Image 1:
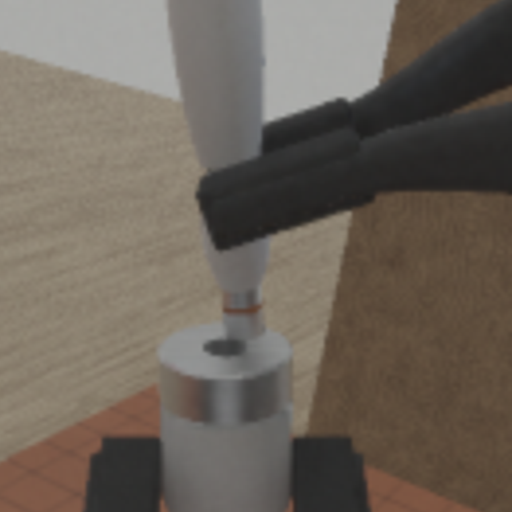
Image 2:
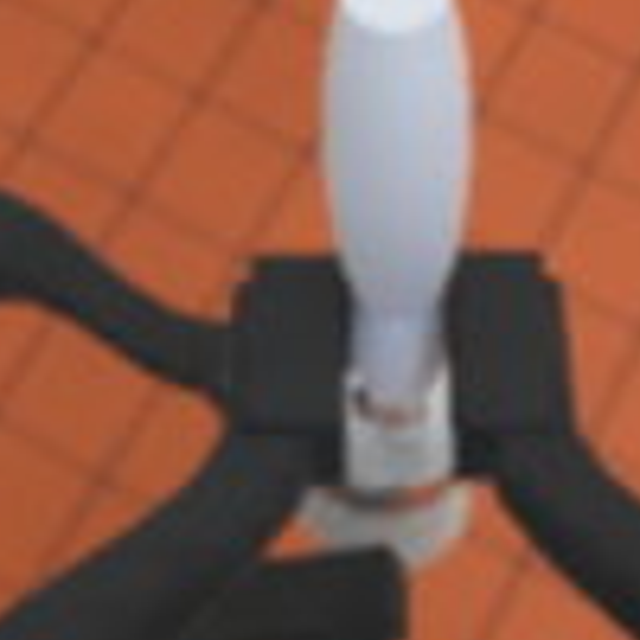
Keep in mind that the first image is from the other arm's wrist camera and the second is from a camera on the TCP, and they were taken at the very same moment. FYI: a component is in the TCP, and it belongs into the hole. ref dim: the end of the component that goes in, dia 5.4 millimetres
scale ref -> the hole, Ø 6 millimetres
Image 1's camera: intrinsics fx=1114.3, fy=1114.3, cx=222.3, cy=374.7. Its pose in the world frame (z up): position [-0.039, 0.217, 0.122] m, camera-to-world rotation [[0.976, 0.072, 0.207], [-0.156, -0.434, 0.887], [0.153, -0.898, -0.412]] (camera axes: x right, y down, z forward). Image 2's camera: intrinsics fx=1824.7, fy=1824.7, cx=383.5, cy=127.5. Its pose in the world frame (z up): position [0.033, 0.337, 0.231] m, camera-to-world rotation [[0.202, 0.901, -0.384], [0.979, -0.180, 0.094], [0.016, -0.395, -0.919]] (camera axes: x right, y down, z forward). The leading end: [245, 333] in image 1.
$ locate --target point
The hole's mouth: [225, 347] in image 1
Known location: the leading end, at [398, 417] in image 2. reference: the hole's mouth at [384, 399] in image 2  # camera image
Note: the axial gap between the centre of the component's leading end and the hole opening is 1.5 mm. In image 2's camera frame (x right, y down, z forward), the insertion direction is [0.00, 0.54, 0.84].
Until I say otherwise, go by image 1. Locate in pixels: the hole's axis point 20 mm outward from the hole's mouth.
[224, 198]

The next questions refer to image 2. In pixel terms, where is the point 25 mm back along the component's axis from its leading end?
[397, 268]

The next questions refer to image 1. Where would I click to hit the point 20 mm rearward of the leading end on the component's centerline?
[231, 185]

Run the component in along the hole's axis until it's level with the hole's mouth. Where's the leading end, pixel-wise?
[245, 343]

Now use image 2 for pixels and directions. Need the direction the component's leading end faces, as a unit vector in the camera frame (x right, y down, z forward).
[0.01, 0.61, 0.79]

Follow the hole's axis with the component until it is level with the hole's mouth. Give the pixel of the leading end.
[398, 424]

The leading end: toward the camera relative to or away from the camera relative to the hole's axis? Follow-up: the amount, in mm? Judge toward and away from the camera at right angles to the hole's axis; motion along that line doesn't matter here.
2.5 mm toward

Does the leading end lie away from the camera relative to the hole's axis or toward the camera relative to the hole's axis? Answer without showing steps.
Toward

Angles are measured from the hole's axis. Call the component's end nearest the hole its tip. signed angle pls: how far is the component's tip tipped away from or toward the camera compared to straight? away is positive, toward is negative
-4.8°

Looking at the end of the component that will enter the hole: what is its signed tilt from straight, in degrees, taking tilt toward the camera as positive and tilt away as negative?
4.8°

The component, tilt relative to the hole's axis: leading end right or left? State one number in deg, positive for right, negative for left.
0.6

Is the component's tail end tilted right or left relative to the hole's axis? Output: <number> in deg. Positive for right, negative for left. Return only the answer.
-0.6
